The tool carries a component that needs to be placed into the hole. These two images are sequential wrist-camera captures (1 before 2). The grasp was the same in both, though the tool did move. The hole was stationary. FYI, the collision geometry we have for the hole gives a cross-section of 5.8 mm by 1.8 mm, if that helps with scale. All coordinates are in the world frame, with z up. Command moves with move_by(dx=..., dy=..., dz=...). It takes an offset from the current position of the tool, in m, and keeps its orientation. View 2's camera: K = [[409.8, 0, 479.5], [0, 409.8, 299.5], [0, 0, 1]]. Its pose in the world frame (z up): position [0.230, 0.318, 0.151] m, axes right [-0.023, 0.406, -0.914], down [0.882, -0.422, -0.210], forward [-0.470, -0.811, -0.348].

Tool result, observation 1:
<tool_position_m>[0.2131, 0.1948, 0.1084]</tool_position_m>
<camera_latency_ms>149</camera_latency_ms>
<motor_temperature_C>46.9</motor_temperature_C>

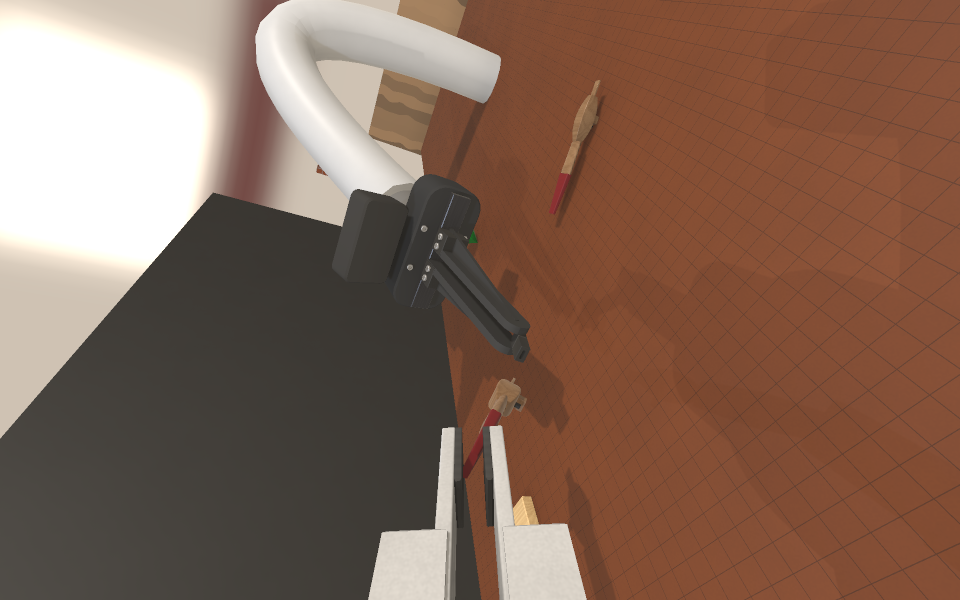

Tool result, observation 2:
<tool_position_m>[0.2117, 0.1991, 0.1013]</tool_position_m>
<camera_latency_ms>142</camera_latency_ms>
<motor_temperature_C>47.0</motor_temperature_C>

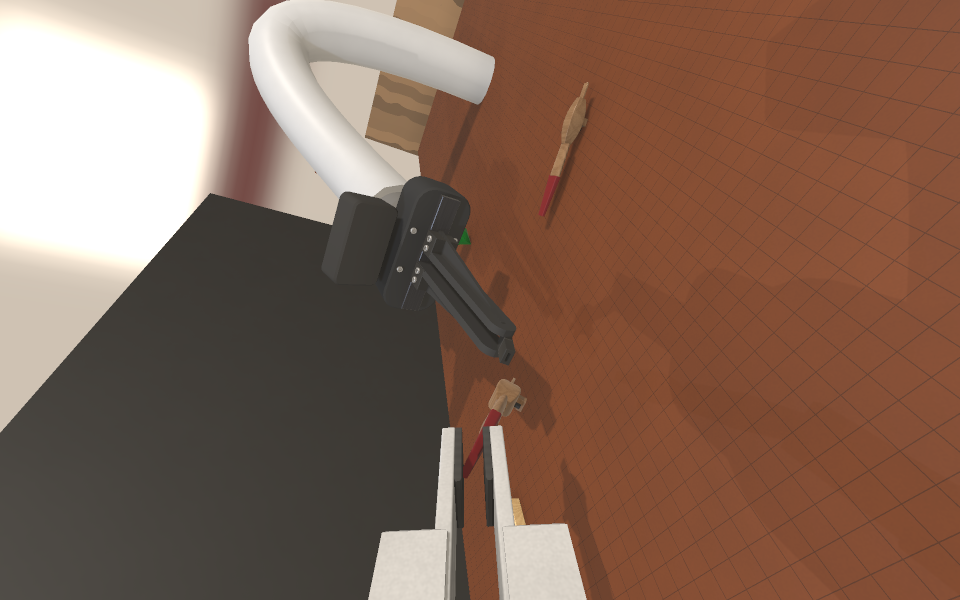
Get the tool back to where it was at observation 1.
move_by(dx=0.0014, dy=-0.0043, dz=0.0071)

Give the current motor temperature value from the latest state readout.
47.0 C

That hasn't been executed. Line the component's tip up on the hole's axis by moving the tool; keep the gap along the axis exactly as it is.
move_by(dx=-0.0013, dy=0.0013, dz=0.0011)

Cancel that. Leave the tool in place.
move_by(dx=0.0000, dy=0.0000, dz=0.0000)
